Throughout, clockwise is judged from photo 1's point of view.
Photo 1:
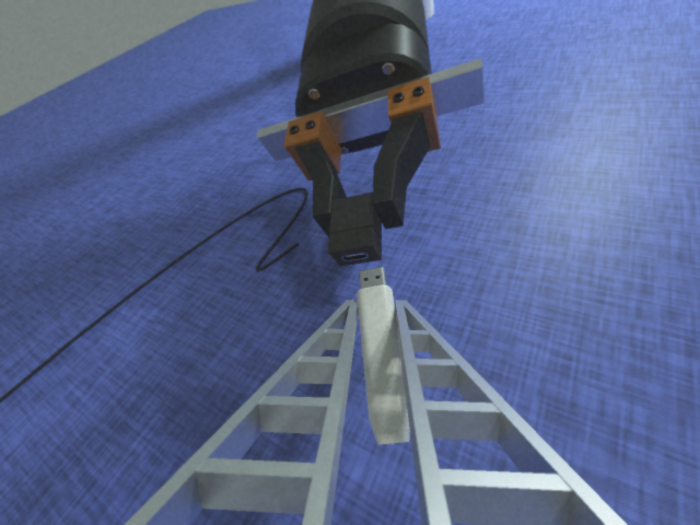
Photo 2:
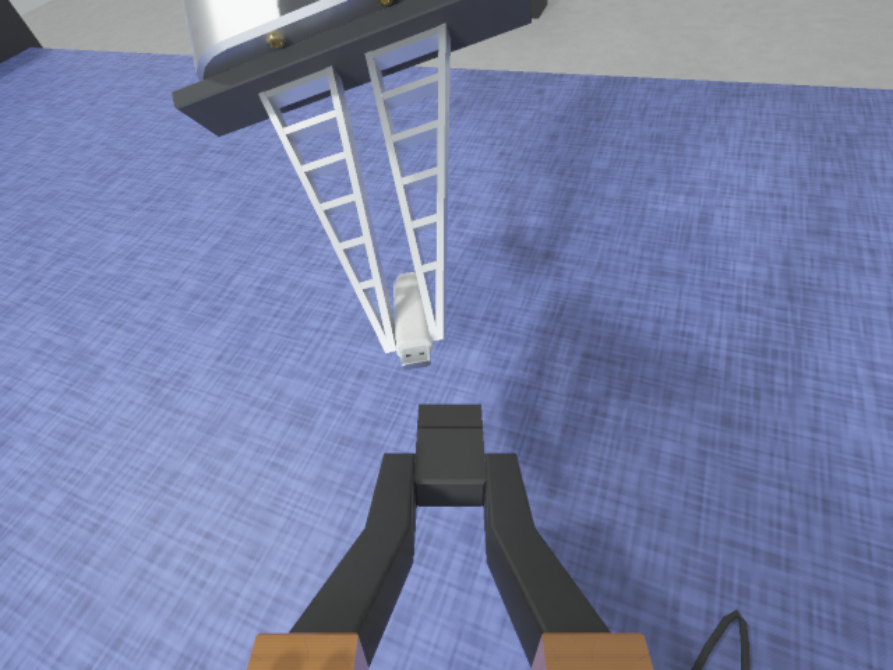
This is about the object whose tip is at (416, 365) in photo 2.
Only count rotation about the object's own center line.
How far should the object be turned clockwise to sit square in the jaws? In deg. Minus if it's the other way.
11
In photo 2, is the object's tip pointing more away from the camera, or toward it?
Toward
